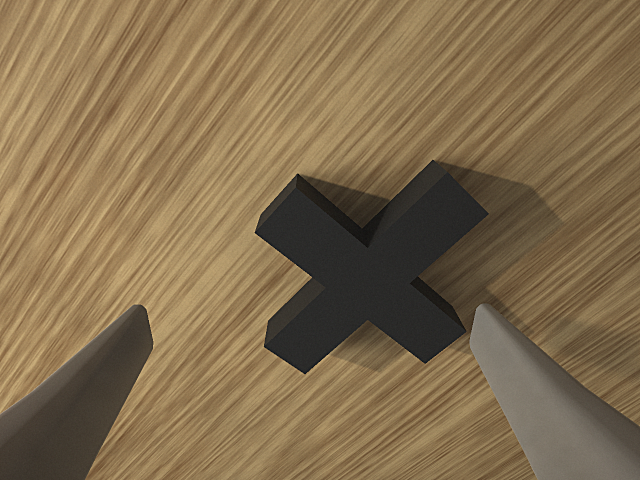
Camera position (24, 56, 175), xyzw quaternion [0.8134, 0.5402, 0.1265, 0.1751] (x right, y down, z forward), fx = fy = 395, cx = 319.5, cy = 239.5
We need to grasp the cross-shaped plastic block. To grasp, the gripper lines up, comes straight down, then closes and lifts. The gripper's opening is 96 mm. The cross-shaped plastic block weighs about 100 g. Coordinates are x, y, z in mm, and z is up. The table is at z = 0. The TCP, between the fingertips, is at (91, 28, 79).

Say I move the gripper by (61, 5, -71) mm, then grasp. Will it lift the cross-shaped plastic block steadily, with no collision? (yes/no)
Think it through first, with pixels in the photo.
Open fingertips: (274, 326) and (458, 325)
Their height above the table: 9 mm
Way in: a finger hits the cross-shaped plastic block at (272, 352).
Answer: no

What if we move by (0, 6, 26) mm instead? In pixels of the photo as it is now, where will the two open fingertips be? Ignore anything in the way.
(131, 387) and (539, 384)

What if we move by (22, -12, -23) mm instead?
(177, 343) and (432, 342)

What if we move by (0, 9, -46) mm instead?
(212, 247) and (453, 247)

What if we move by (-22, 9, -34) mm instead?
(174, 209) and (448, 210)

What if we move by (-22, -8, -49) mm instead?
(149, 212) and (394, 212)

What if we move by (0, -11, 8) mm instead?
(106, 356) and (446, 355)

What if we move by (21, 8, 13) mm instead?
(199, 401) and (534, 398)
